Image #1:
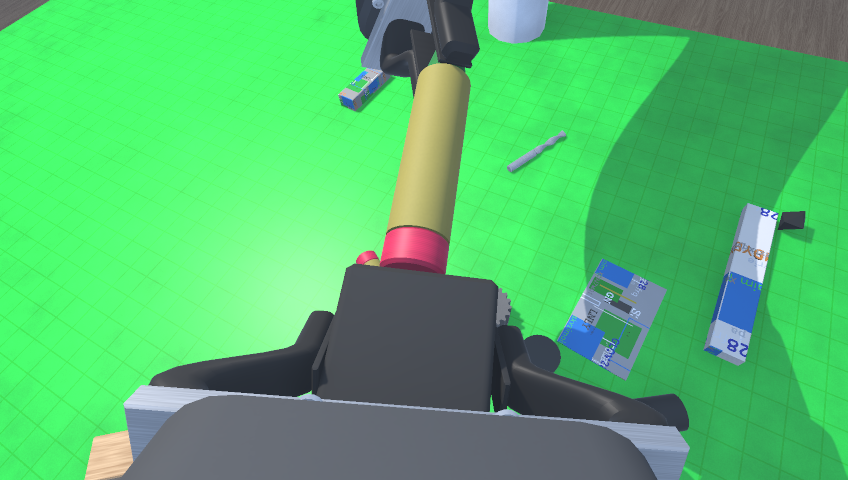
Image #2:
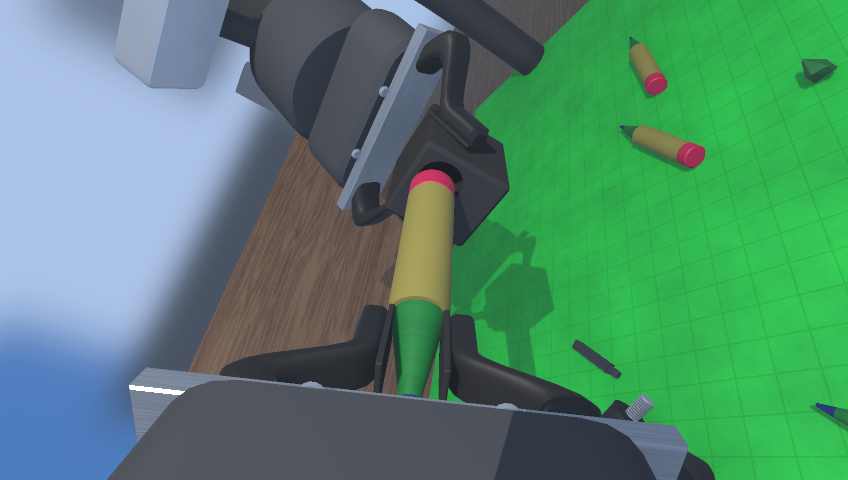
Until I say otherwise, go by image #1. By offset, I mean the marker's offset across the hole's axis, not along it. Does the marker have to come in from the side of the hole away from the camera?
No
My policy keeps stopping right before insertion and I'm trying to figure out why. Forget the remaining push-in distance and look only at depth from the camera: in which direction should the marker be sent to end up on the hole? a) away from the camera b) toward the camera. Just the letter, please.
a
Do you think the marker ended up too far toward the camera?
Yes
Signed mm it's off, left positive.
-2.2 mm
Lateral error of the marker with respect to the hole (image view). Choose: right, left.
Right
